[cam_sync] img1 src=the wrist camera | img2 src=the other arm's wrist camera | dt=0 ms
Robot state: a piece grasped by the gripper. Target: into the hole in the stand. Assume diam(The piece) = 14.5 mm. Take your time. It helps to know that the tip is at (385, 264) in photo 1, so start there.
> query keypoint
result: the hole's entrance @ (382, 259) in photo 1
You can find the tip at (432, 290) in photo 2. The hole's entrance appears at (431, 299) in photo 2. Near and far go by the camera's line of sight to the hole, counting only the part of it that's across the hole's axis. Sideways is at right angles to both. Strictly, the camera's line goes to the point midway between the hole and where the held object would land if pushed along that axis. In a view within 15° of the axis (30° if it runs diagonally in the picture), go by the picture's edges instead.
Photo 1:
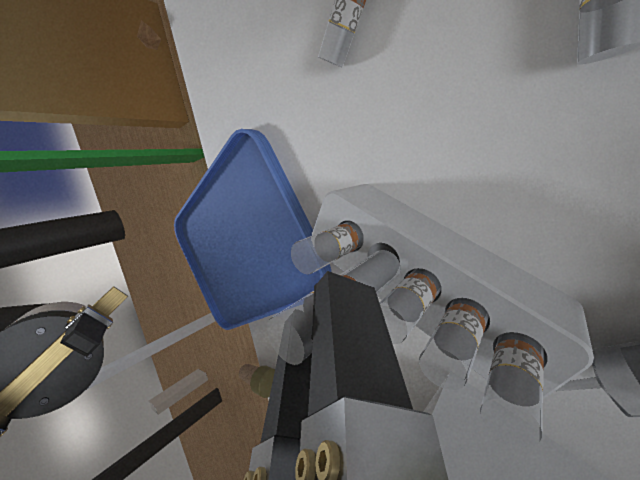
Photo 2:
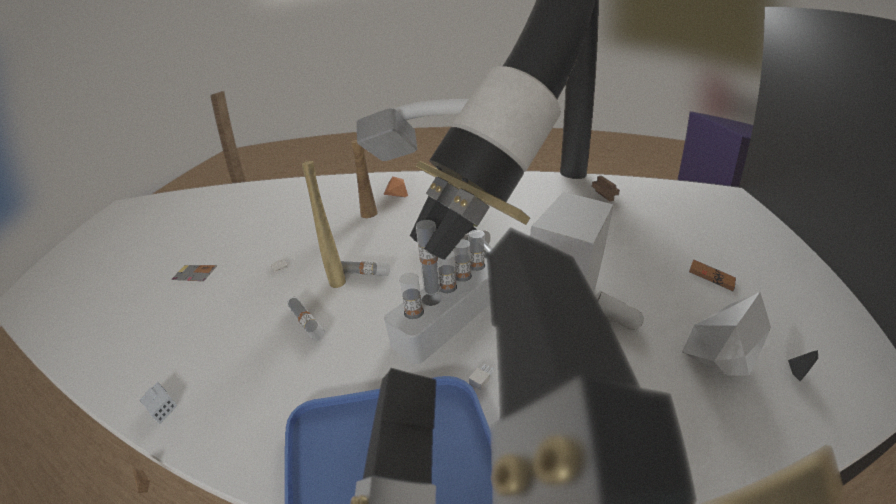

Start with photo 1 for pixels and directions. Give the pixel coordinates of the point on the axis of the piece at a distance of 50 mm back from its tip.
(315, 317)

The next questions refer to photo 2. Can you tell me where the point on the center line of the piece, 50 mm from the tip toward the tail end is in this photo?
(427, 239)

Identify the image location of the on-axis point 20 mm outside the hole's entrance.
(429, 280)

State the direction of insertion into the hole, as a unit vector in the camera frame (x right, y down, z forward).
[0.05, 0.84, 0.55]

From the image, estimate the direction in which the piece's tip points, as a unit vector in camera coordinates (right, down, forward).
[0.05, 0.84, 0.55]

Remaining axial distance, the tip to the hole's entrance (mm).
6 mm

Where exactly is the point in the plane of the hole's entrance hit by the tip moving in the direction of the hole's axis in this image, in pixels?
(432, 295)

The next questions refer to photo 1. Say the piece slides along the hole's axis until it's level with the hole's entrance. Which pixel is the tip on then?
(391, 260)

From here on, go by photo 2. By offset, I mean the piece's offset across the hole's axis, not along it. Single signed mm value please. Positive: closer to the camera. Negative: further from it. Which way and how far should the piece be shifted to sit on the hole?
4

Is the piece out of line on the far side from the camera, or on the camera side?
On the far side from the camera, 4 mm.

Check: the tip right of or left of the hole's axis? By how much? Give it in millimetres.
right, 1 mm

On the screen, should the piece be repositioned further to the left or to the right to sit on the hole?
It should be repositioned further to the left.
